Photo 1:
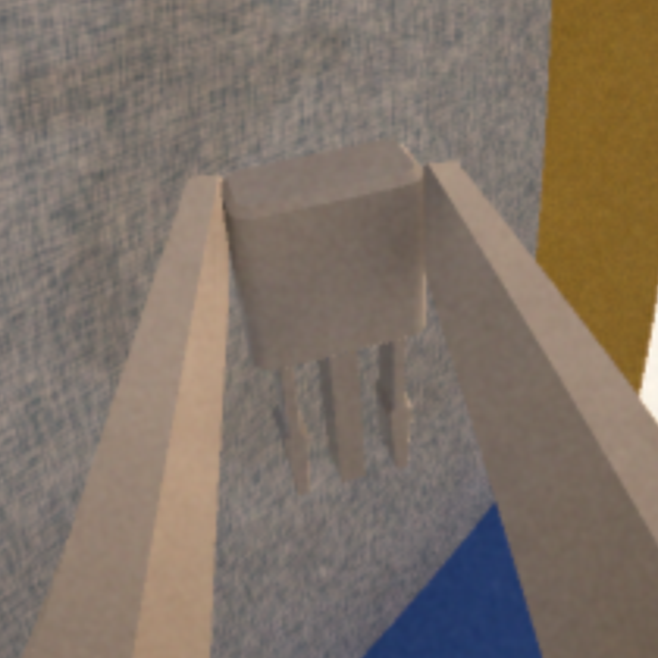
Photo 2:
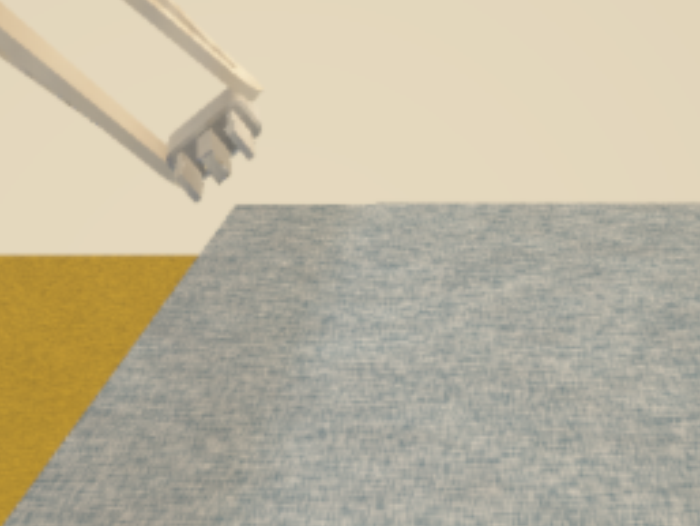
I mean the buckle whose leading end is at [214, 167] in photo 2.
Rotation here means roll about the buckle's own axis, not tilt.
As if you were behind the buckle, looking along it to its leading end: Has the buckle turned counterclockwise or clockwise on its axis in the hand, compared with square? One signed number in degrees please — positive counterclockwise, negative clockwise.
+12.1
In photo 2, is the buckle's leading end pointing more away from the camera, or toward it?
Toward
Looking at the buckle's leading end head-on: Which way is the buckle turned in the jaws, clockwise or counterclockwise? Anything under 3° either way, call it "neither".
Clockwise
